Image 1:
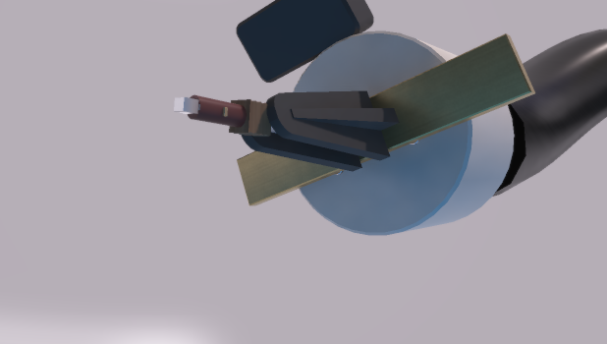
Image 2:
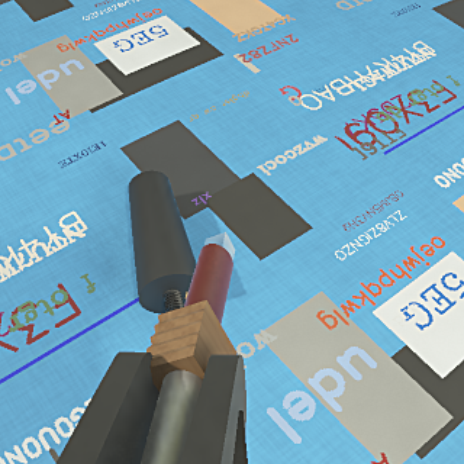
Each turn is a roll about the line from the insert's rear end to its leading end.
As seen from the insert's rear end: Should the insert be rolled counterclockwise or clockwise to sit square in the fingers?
clockwise
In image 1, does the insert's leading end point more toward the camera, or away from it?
toward
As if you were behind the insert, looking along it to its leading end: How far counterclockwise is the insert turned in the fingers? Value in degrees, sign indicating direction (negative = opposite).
21.5
